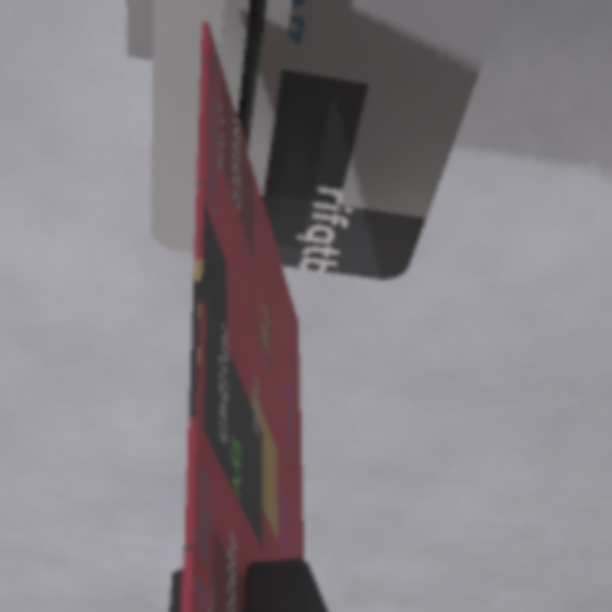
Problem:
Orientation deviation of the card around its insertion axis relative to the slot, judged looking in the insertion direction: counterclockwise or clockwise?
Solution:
counterclockwise
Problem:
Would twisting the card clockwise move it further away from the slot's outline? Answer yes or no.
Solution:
No
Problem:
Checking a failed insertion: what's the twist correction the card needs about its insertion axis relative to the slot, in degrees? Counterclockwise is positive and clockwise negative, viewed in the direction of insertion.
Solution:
-21°
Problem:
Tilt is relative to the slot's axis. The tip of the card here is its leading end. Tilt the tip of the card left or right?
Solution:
Right
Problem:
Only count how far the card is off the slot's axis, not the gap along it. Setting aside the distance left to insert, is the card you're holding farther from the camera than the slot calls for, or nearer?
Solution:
Farther
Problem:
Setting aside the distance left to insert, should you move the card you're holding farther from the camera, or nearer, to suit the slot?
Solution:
Nearer
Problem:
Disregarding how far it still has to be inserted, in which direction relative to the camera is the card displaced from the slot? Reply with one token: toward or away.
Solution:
away
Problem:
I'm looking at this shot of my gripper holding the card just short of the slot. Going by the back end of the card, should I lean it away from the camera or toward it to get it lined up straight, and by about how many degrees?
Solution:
Away from the camera, 5°
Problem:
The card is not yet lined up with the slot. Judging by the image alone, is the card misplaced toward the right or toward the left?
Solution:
Toward the right
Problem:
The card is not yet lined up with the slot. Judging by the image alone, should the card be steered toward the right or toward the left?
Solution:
Toward the left
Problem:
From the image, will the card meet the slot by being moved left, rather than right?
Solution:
Yes
